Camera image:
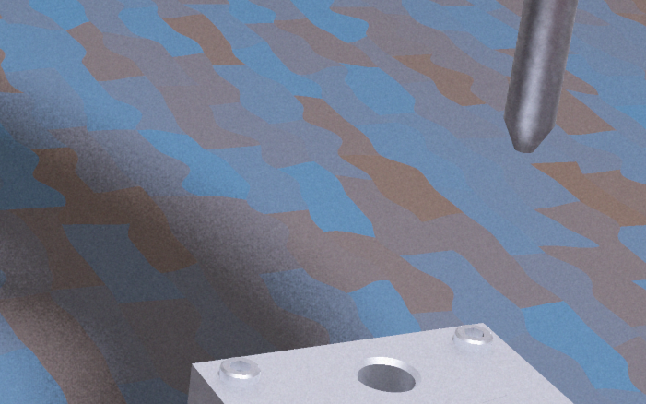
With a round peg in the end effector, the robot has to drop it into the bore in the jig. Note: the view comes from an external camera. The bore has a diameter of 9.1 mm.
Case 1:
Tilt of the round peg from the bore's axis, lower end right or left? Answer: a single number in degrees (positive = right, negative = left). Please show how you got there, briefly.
Lower end at (524, 149)
20 mm back along its center line: (544, 37)
If it were straight, that would be at (544, 37)
The difference has a component of 0.0 px right
At about 6.19 px/mm, that's 0.0 / 6.19 = 0.0 mm
Its top leans asin(0.0 / 20) = 0° that way
Answer: 0

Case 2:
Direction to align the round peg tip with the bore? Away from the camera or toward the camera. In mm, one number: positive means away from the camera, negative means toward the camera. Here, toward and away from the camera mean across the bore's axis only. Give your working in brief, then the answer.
Lower end at (524, 149), bore at (387, 374)
Gap along the axis ≈ 25.2 mm
Pushed straight in, it lands at (500, 281)
Its miss has a component of 110.7 px away from the camera
Scale that way ≈ 2.81 px/mm
Offset = 110.7 / 2.81 = 39.4 mm
Answer: -39.4

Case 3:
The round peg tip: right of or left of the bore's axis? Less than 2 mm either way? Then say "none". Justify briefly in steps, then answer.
Lower end at (524, 149), bore at (387, 374)
Gap along the axis ≈ 25.2 mm
Pushed straight in, it lands at (500, 281)
Its miss has a component of 95.6 px right
Scale that way ≈ 6.14 px/mm
Offset = 95.6 / 6.14 = 15.6 mm
Answer: right

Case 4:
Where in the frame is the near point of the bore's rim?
(383, 388)

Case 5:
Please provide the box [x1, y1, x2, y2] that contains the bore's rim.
[358, 359, 415, 389]

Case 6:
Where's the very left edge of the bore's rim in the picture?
(358, 369)

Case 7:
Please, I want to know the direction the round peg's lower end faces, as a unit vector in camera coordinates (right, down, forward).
[-0.10, 0.91, 0.40]
